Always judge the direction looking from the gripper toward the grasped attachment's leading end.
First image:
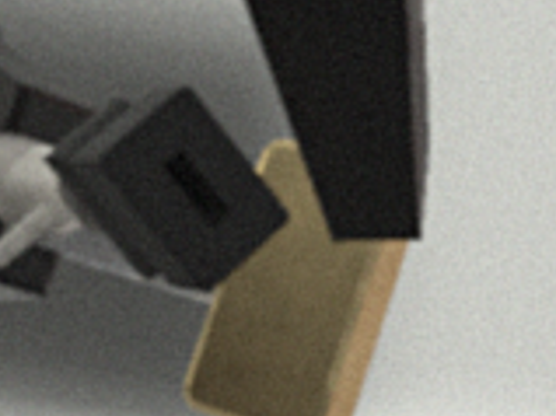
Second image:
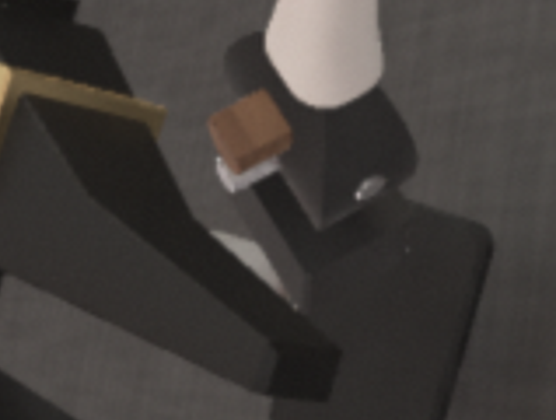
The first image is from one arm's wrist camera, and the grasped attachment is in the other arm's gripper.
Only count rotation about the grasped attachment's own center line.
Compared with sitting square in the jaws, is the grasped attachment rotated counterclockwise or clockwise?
Counterclockwise
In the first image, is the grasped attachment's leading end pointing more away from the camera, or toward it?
Toward
